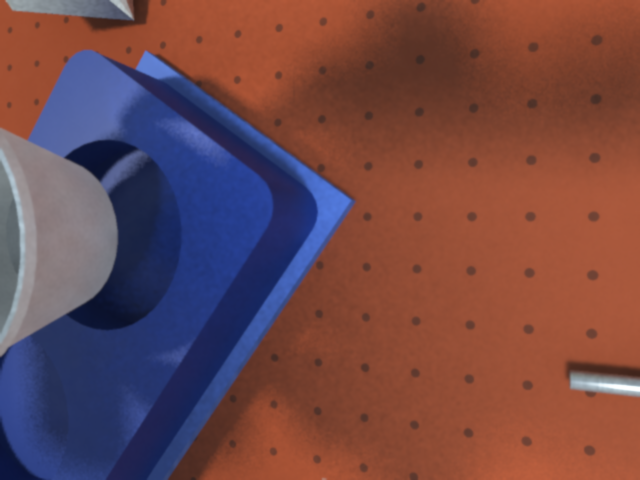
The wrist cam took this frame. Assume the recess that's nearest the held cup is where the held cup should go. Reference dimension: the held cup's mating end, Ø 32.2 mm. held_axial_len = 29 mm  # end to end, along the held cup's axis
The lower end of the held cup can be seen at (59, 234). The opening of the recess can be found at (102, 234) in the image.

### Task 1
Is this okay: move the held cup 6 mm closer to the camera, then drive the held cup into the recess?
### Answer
No. Tilt the held cup's tail end 2 degrees up in the image, pivoting on its leading end. Then make that move, and slide it straight in.
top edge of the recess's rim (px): (102, 139)
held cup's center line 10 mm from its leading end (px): (18, 236)
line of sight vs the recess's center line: 44 degrees
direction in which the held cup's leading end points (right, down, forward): [0.36, -0.04, 0.93]
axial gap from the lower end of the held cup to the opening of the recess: 6 mm
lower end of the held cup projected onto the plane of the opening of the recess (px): (82, 234)
